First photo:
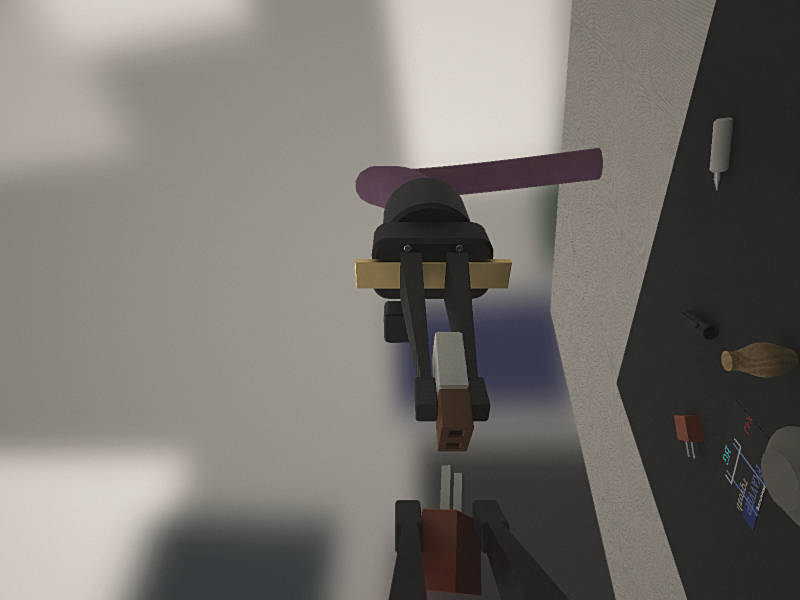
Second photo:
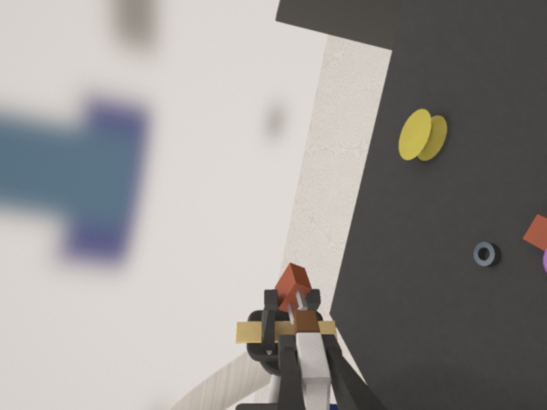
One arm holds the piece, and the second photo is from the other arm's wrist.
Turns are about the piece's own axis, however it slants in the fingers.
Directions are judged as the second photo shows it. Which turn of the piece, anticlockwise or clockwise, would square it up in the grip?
Anticlockwise

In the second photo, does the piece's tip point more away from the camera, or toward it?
Toward

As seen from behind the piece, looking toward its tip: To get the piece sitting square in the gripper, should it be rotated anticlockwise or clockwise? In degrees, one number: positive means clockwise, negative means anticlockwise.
27.8

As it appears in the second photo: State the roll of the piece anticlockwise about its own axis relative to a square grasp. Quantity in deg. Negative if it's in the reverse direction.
-27.8

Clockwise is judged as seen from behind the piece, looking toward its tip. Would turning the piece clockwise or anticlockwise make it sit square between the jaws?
Clockwise
